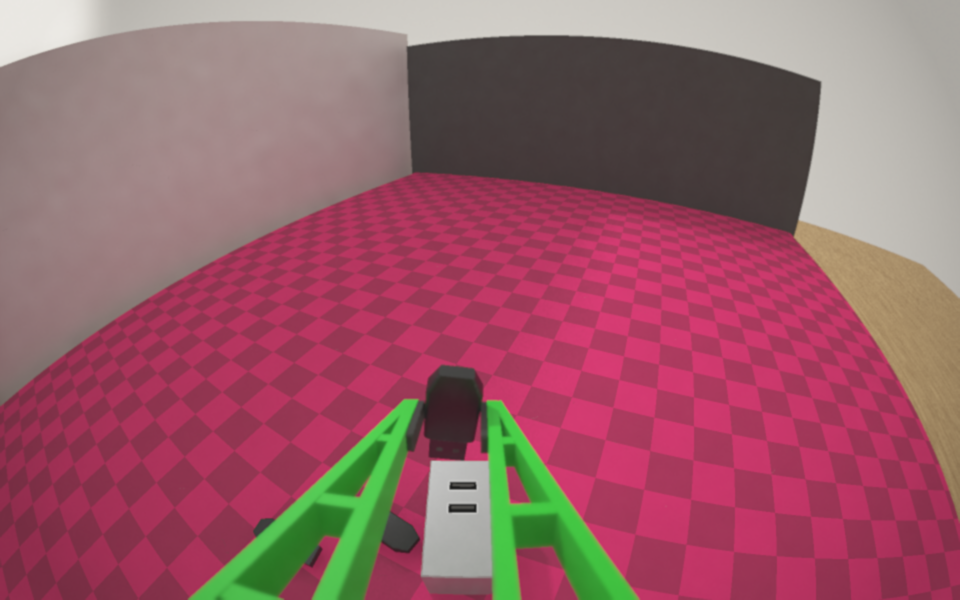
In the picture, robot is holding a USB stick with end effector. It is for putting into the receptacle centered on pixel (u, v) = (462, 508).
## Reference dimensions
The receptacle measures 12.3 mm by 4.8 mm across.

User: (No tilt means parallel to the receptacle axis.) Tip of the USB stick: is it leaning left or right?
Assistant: Left.
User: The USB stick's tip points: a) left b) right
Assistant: a
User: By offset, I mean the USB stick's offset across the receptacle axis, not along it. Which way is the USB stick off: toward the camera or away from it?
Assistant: Toward the camera, 2.3 mm.
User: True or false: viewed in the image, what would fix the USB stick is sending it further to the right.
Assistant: True
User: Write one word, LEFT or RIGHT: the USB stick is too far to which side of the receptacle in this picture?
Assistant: LEFT
